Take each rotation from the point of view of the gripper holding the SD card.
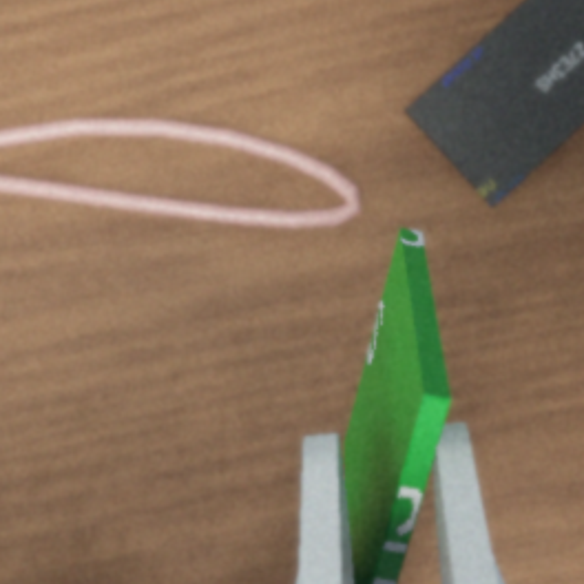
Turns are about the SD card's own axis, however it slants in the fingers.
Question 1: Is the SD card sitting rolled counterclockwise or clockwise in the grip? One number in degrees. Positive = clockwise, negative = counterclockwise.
17.3
